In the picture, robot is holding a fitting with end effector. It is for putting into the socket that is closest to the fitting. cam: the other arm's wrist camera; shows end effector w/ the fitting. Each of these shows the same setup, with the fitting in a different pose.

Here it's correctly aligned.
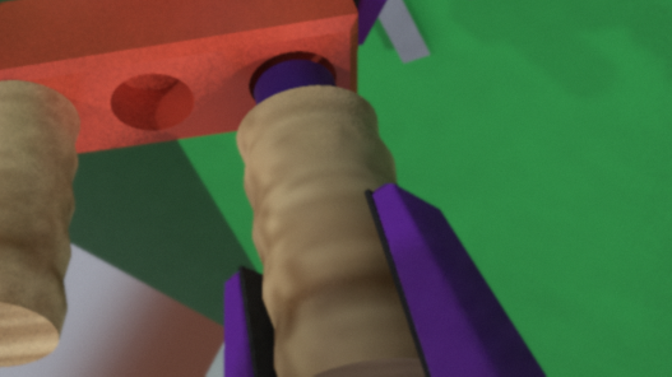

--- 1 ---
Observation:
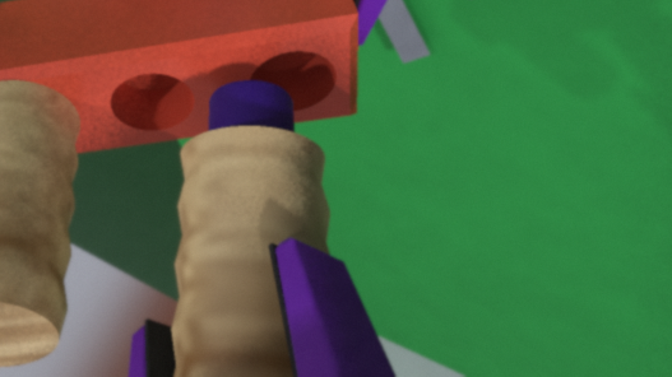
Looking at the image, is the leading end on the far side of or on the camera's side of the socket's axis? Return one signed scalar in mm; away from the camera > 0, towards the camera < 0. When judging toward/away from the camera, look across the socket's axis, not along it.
-3.3
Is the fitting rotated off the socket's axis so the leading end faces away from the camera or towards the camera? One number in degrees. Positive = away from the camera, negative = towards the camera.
-12

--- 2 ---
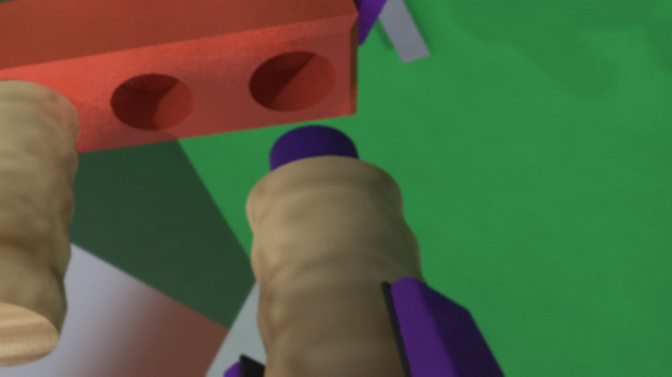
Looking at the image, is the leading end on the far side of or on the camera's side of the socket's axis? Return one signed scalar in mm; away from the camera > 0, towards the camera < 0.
2.3
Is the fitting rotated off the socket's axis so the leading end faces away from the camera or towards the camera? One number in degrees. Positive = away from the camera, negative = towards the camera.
5

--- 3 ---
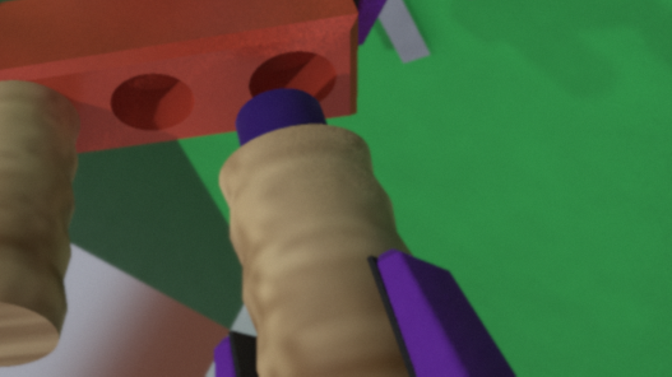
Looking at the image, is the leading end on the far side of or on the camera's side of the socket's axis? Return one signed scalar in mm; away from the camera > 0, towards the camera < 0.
-4.3
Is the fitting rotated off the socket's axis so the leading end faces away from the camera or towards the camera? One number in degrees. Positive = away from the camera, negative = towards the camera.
-4

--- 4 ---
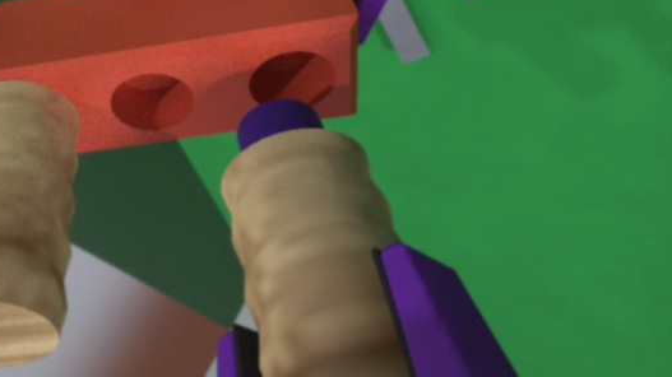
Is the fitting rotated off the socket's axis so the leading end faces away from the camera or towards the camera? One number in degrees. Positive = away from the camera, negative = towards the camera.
1

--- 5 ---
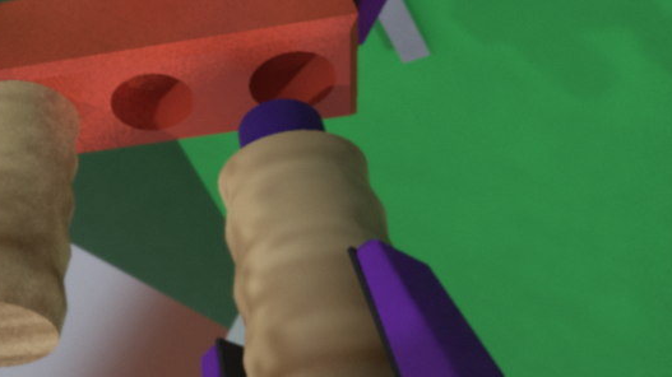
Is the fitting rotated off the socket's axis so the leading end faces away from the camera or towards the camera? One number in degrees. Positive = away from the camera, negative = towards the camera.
1
